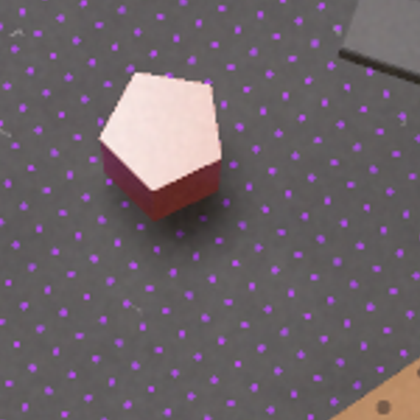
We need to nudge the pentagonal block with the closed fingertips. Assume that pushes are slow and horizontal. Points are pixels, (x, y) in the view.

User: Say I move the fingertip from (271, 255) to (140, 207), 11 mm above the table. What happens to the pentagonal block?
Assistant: It slides, and turns clockwise by about 45° (seen from above).
